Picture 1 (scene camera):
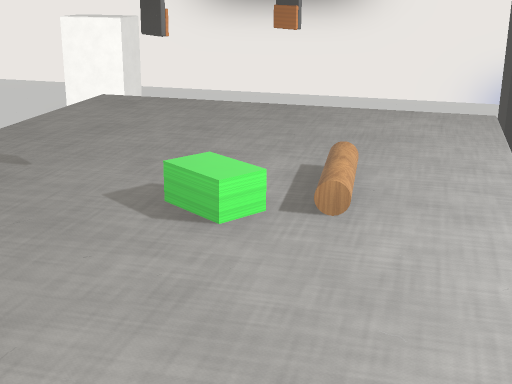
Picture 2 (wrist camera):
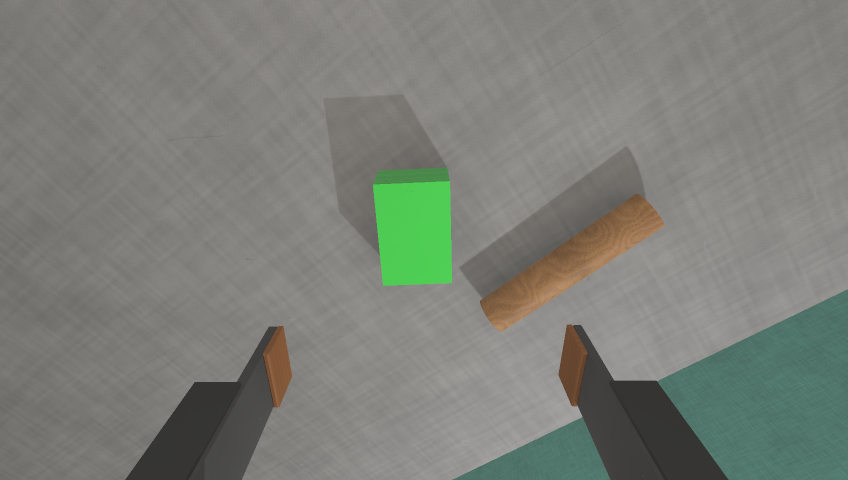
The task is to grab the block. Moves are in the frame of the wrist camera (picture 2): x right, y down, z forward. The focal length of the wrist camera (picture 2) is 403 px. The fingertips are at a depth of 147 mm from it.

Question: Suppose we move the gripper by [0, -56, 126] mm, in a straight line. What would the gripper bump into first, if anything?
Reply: The table

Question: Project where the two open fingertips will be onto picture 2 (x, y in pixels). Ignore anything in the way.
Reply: [350, 216] and [498, 216]

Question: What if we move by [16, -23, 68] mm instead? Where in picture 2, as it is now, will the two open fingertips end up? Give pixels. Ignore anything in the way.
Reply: [361, 272] and [548, 271]

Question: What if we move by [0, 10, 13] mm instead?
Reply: [299, 368] and [551, 366]
